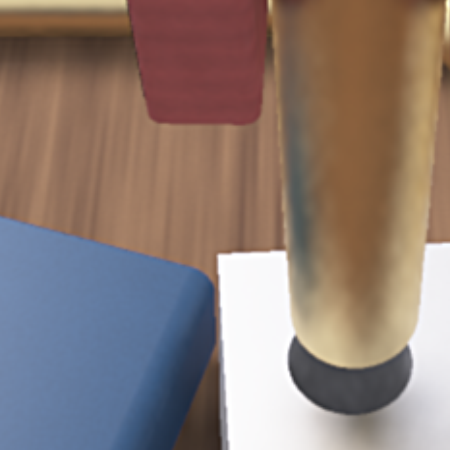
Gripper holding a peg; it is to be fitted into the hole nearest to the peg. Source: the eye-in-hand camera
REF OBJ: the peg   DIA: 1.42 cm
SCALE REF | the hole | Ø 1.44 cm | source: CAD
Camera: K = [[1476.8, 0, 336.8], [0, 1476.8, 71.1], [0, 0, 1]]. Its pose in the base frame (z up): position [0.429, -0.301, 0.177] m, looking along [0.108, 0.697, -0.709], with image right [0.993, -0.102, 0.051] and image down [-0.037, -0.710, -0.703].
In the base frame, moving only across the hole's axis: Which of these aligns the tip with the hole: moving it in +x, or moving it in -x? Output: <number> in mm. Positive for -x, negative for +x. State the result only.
0
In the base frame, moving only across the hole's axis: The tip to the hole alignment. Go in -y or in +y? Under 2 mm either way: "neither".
neither
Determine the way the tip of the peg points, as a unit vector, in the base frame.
[0.07, 0.13, -0.99]
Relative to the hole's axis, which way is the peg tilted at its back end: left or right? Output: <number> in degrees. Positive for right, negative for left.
-2
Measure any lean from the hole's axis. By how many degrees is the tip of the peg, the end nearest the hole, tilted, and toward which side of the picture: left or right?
2° to the right
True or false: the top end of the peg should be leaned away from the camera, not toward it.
True
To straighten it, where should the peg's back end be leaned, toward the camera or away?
It should be leaned away from the camera.
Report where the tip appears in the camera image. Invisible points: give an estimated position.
(354, 314)
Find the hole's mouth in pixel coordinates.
(350, 359)
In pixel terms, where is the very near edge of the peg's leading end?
(350, 360)
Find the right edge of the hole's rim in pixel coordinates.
(413, 366)
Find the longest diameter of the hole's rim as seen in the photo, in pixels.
126 px
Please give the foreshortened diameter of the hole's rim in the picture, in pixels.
106 px
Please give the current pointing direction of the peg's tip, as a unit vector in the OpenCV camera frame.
[0.00, 0.60, 0.80]
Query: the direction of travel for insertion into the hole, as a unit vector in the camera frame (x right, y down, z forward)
[-0.05, 0.70, 0.71]
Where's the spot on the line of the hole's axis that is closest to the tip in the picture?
(354, 315)
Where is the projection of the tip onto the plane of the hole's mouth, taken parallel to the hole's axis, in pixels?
(349, 359)
